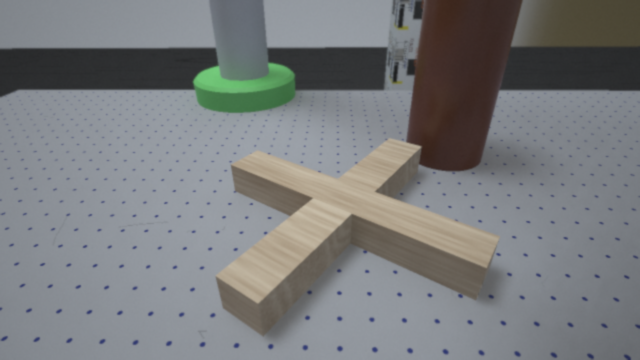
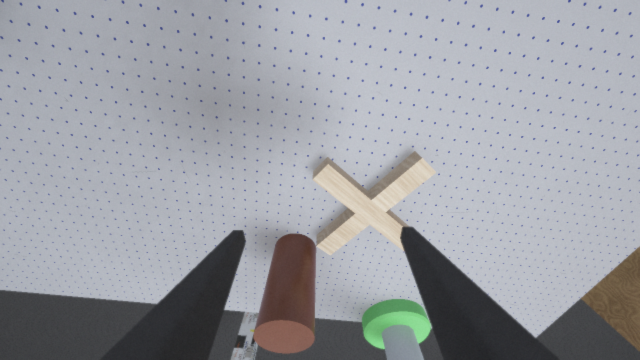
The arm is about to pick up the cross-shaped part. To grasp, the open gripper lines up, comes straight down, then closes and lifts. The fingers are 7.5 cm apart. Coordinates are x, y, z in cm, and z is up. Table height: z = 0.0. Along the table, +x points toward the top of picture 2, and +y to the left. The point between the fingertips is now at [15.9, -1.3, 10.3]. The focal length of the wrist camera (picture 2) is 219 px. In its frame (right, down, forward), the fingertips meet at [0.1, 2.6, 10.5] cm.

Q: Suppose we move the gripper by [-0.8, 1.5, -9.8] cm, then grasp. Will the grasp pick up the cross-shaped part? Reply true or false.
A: false
